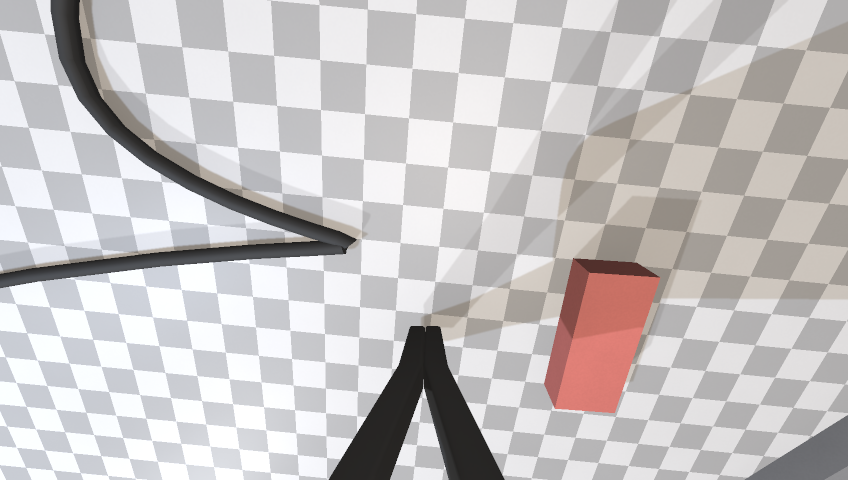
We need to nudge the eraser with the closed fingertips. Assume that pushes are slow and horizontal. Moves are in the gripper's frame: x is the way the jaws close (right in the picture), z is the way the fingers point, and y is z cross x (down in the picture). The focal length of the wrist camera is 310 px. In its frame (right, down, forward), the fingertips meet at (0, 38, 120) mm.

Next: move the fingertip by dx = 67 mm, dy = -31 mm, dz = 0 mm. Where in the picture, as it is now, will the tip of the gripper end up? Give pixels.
(618, 264)

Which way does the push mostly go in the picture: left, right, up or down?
right

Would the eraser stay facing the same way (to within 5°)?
No

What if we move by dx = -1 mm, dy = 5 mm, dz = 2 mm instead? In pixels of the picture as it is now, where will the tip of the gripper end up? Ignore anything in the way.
(422, 346)
